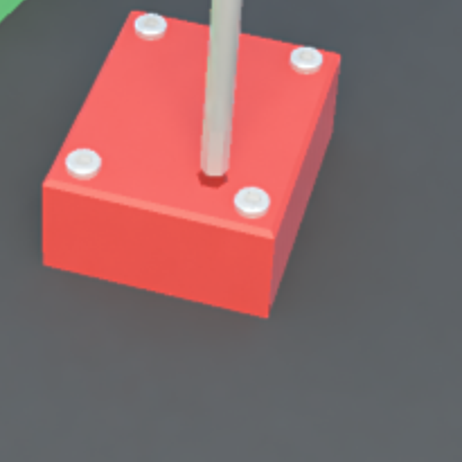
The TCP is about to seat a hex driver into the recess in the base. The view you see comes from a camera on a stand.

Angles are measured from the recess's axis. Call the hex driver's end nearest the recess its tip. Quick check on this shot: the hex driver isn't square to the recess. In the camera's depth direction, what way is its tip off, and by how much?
Toward the camera, 4.0°
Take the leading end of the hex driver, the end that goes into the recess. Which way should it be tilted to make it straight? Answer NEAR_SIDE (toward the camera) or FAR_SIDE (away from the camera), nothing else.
FAR_SIDE
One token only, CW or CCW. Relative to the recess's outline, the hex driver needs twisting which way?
CW
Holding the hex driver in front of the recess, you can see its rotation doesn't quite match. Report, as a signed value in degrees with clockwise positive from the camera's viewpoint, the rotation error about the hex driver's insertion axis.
-13.1 degrees
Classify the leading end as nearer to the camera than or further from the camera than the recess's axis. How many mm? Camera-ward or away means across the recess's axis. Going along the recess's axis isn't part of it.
0.7 mm further
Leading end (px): (214, 168)
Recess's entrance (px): (212, 177)
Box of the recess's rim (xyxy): [196, 166, 228, 188]
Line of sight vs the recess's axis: 46.0°
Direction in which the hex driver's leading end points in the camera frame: [-0.07, 0.83, 0.55]
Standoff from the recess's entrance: 1.4 mm
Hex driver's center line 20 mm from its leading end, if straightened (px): (219, 81)
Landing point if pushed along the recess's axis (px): (213, 174)
